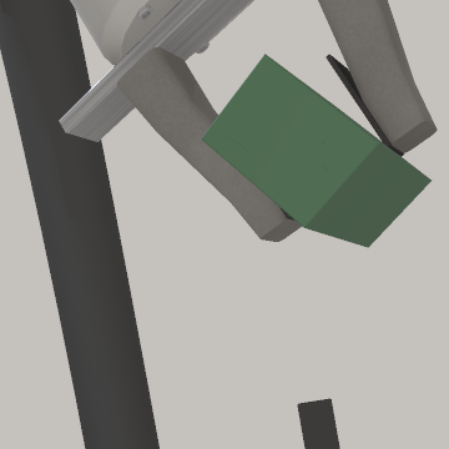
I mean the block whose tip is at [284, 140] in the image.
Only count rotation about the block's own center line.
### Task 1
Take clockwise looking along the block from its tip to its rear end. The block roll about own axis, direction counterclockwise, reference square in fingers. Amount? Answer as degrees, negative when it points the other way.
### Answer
16

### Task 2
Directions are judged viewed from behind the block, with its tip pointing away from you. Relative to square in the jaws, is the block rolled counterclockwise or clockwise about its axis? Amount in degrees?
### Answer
Clockwise, 16°

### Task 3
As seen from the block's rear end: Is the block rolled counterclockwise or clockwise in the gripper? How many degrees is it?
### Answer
Clockwise, 16°

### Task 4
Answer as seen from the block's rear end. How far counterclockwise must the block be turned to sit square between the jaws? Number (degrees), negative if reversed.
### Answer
16
